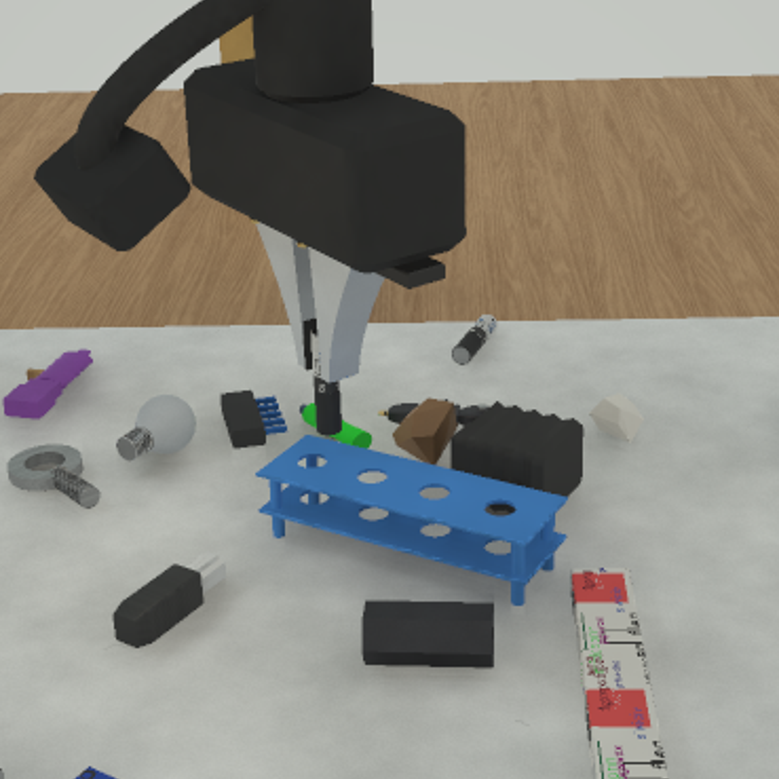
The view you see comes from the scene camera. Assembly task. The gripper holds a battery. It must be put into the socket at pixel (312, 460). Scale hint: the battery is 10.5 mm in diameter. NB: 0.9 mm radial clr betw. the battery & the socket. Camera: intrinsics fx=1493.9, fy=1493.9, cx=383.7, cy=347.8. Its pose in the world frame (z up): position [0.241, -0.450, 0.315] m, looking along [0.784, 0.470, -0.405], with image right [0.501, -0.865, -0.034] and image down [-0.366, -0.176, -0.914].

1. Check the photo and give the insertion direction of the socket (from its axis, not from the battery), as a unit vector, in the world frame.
[0.00, 0.00, -1.00]

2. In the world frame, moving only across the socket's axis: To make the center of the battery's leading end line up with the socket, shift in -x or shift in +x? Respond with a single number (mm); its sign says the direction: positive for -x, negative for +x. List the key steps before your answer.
Move right ≈ -7.6 mm, along [0.56, -0.83, 0.00]
Move away from the camera ≈ -9.3 mm, along [0.83, 0.56, 0.00]
x: -7.6 × 0.56 + -9.3 × 0.83 = -12.0 mm
Answer: 12.0

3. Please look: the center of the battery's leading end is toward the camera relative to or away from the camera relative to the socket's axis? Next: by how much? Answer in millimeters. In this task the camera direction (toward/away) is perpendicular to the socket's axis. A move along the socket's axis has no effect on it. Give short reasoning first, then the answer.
Bottom at (329, 430), socket at (312, 460)
Gap along the axis ≈ 8.5 mm
Pushed straight in, it lands at (330, 448)
Its miss has a component of 10.7 px away from the camera
Scale that way ≈ 1.15 px/mm
Offset = 10.7 / 1.15 = 9.3 mm
Answer: 9.3 mm away

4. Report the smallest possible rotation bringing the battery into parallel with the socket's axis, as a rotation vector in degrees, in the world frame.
[0, 0, 0]
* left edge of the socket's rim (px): (297, 461)
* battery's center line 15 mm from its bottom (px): (327, 397)
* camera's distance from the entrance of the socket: 60.5 cm
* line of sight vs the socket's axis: 62 degrees
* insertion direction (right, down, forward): [0.03, 0.91, 0.40]
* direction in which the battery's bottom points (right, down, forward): [0.03, 0.91, 0.40]
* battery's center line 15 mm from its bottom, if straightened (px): (327, 397)
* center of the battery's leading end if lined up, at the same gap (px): (311, 441)
